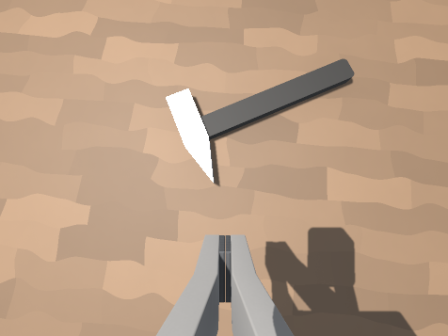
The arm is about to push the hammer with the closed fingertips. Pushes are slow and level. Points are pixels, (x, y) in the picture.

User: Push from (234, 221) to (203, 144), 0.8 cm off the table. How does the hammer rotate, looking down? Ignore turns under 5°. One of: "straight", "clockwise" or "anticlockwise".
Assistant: clockwise
